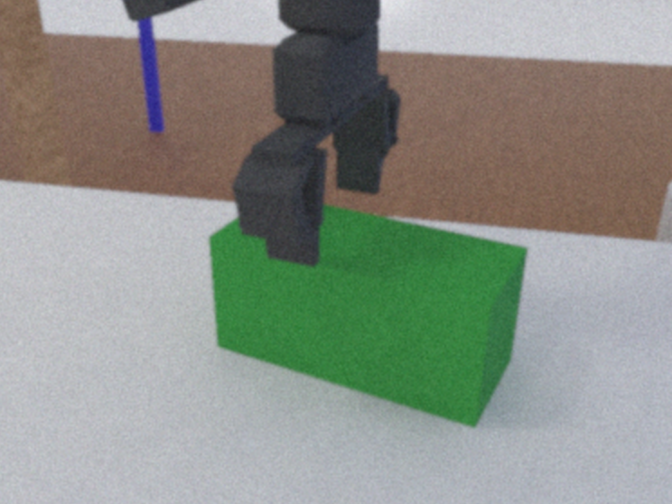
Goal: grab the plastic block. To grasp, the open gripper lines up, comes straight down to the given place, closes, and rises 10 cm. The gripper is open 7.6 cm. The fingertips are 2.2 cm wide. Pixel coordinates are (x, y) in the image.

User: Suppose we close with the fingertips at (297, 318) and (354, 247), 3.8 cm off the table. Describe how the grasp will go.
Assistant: It's held firmly, and lifts cleanly.
